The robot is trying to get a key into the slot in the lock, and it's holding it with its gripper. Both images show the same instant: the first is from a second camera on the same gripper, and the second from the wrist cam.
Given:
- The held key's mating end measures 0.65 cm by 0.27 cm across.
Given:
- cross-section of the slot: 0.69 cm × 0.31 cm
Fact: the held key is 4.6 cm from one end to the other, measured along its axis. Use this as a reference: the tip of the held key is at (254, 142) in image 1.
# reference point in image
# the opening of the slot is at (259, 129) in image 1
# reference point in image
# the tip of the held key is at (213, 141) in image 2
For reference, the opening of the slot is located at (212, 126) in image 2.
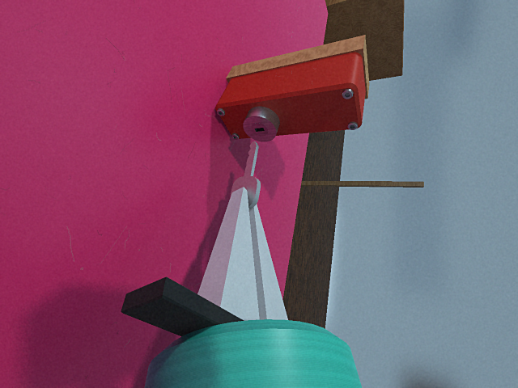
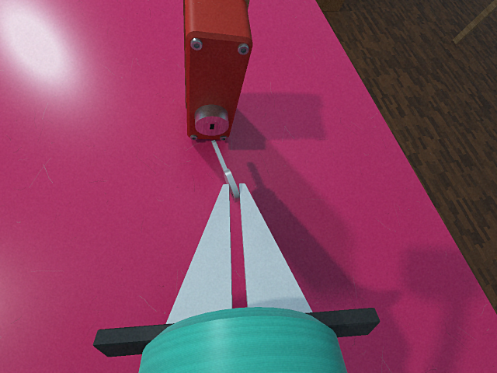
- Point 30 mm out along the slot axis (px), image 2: (214, 163)
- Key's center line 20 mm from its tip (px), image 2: (223, 165)
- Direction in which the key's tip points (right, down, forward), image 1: [0.17, -0.95, 0.28]
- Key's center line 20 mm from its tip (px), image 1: (249, 169)
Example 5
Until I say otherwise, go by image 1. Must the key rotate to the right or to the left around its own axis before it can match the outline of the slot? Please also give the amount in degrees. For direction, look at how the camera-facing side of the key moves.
Unclear from this view: somewhere between 8° left and 24° right. I'd look again from closer, or from another side.
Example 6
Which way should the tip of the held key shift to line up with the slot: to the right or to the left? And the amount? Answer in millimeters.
0 mm
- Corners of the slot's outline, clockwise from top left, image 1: (254, 128), (263, 127), (264, 130), (256, 131)
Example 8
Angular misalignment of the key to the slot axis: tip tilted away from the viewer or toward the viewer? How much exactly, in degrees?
Toward, 14°
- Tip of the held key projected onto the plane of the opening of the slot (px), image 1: (259, 129)
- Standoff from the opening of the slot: 12 mm
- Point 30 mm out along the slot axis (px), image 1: (246, 162)
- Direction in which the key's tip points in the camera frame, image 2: [-0.39, -0.88, 0.28]
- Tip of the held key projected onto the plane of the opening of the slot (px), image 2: (212, 126)
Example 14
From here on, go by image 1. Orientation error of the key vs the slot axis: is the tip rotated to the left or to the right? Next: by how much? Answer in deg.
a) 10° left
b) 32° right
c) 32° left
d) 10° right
a
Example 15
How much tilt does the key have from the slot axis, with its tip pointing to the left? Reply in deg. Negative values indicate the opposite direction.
10
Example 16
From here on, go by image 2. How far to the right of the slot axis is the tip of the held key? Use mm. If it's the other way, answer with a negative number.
0
